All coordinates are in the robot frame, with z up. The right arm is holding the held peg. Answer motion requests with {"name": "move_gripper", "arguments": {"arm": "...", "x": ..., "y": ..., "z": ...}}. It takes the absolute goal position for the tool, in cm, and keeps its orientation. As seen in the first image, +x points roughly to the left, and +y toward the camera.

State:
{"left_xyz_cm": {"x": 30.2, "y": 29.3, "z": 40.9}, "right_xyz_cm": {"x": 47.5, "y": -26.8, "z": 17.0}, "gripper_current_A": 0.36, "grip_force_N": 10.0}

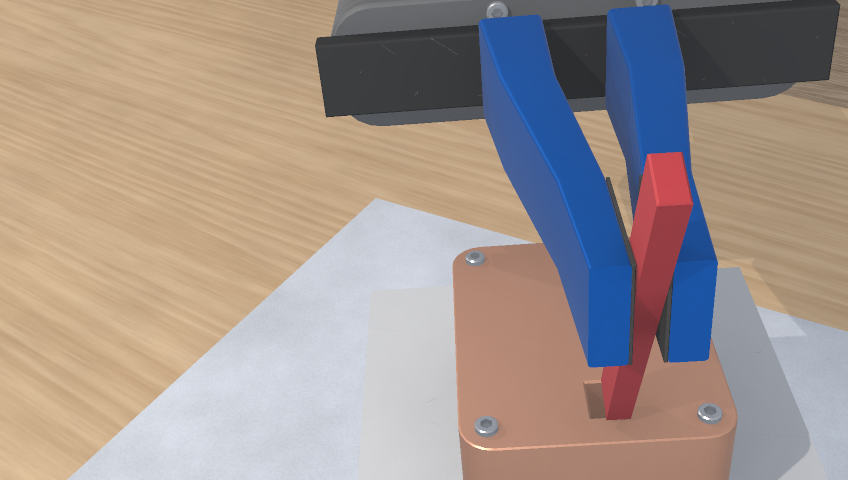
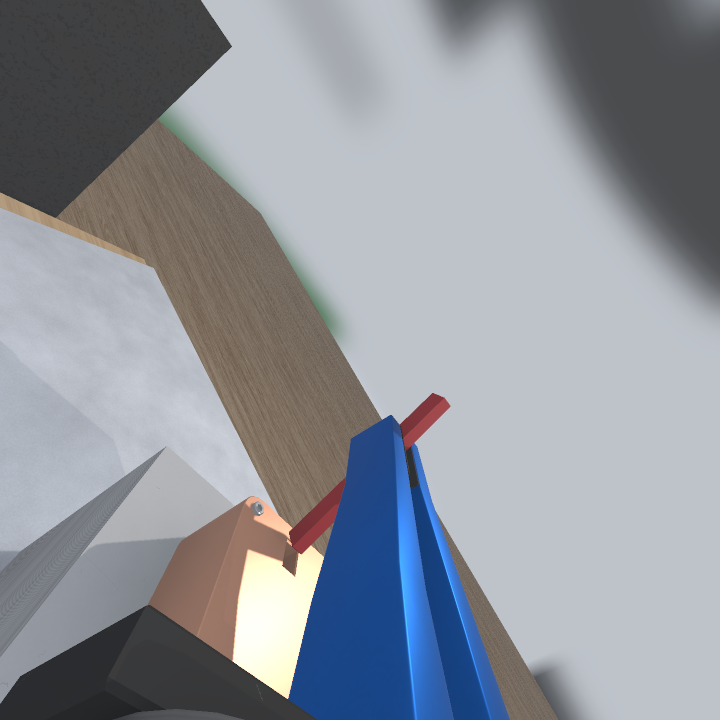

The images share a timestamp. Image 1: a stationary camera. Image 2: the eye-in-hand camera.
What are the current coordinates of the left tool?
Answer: {"x": 30.2, "y": 29.3, "z": 40.9}
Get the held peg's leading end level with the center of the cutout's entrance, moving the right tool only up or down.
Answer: {"name": "move_gripper", "arguments": {"arm": "right", "x": 47.5, "y": -26.8, "z": 16.7}}
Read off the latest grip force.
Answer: 10.0 N
